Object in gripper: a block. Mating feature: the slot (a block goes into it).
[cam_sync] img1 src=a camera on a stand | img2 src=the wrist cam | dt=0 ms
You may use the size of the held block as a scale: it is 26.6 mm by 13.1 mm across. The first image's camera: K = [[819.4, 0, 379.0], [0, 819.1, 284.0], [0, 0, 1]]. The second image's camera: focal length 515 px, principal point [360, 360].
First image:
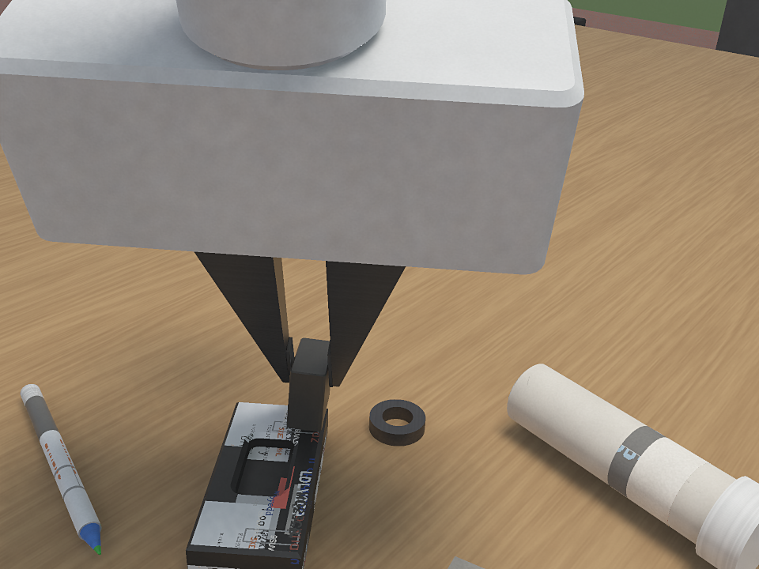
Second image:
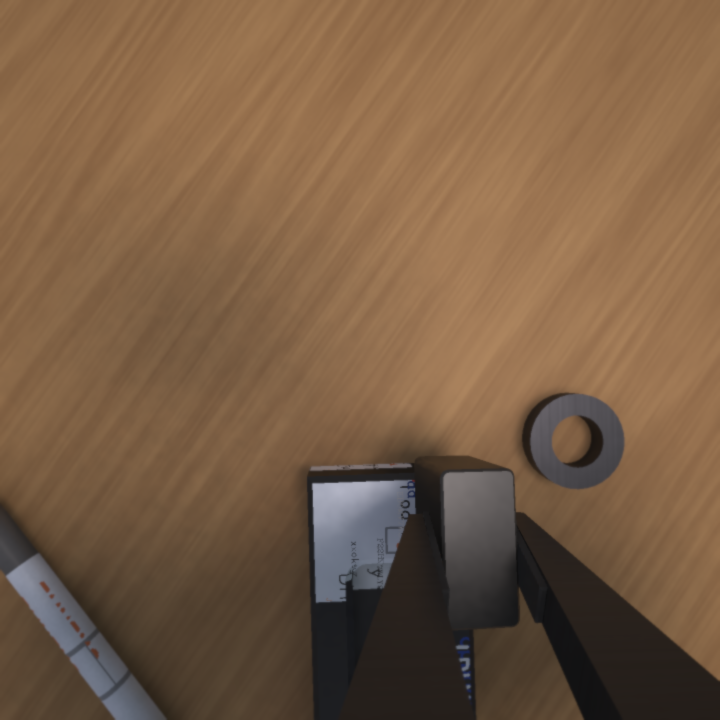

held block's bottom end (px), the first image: [308, 411]
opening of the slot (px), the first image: [265, 462]
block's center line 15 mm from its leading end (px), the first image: [311, 377]
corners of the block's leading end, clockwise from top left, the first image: [298, 391], [328, 395], [319, 432], [287, 427]
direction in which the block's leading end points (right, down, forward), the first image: [-0.10, 0.90, 0.41]
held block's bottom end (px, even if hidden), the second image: [444, 517]
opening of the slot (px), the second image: [392, 634]
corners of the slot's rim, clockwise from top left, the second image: [352, 567], [428, 564], [432, 701], [356, 704]
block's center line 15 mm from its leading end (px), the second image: [464, 534]
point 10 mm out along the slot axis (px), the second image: [396, 659]
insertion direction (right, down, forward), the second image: [-0.03, 0.01, 1.00]
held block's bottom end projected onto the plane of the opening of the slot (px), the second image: [441, 512]
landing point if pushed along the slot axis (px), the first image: [308, 418]
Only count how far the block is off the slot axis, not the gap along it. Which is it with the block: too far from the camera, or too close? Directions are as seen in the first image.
Too far from the camera, 24.4 mm.
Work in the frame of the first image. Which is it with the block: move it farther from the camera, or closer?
Move it closer to the camera, 24.4 mm.
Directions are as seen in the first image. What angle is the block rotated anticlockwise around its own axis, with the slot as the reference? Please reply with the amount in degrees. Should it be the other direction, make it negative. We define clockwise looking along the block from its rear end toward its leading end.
-1
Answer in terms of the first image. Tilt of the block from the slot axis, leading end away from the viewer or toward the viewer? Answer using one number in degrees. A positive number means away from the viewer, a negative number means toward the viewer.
-4
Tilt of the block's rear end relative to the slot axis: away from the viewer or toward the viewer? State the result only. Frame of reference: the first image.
away
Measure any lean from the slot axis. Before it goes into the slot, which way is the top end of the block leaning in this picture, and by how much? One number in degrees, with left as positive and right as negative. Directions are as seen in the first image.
-4°
